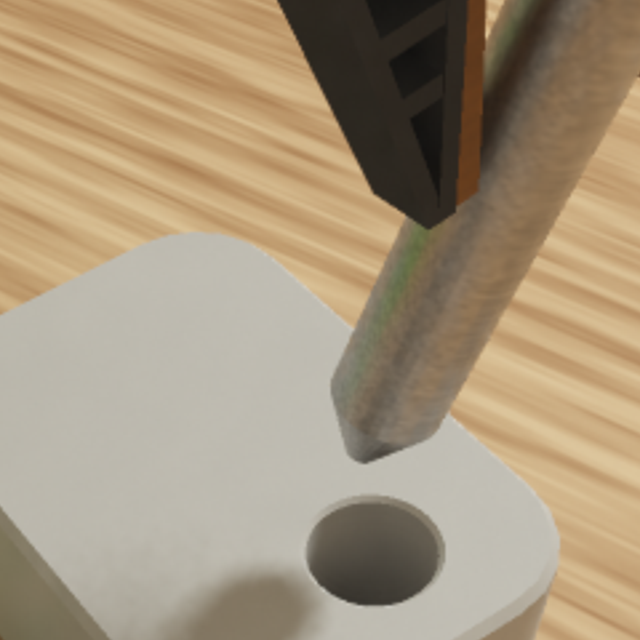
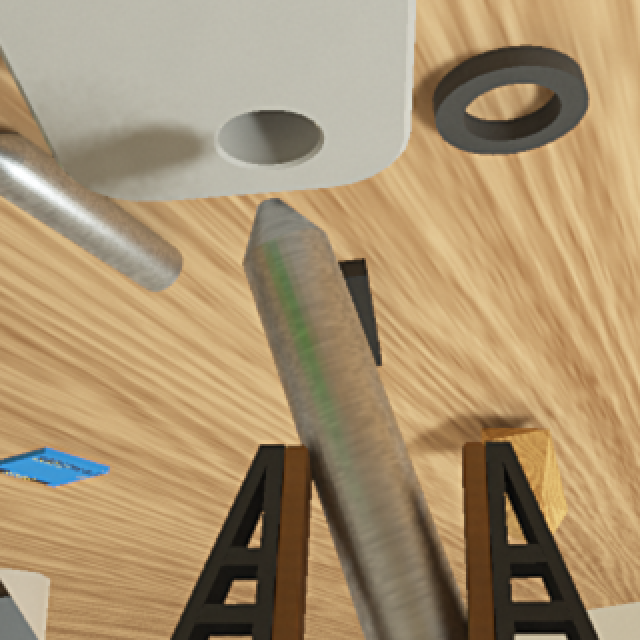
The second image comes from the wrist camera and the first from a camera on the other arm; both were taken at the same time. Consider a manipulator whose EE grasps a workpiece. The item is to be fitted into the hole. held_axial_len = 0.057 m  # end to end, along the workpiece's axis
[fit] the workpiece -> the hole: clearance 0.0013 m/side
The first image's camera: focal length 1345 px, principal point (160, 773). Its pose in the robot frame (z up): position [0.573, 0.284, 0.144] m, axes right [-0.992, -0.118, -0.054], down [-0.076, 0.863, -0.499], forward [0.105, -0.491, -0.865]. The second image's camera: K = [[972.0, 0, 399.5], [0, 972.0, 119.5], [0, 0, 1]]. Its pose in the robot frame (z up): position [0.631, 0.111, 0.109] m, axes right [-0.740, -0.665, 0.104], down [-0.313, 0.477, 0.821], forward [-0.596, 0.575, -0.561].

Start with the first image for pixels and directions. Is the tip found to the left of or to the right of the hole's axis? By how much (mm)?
left, 2.3 mm
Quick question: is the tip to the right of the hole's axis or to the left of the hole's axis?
left
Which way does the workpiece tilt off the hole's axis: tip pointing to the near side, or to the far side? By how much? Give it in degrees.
near side, 5 degrees
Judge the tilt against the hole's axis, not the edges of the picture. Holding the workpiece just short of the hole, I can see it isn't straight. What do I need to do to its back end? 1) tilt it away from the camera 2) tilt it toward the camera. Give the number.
2
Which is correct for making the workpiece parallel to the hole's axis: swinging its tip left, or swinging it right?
right
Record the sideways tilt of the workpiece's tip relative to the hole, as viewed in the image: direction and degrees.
Left, 16°
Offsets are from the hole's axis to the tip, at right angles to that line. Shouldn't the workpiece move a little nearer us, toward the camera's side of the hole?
Yes
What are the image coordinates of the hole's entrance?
(372, 549)
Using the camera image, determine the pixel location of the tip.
(360, 452)
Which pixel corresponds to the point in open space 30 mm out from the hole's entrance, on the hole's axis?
(403, 309)
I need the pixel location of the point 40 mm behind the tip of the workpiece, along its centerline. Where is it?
(571, 38)
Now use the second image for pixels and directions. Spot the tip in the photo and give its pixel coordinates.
(269, 203)
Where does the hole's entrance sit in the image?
(269, 141)
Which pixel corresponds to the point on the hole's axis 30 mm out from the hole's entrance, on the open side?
(277, 362)
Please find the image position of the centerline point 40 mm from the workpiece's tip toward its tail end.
(385, 537)
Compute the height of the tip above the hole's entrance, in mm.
11.1 mm
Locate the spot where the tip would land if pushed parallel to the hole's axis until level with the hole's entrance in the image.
(266, 127)
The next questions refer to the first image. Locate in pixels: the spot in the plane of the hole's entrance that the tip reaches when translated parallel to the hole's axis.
(351, 530)
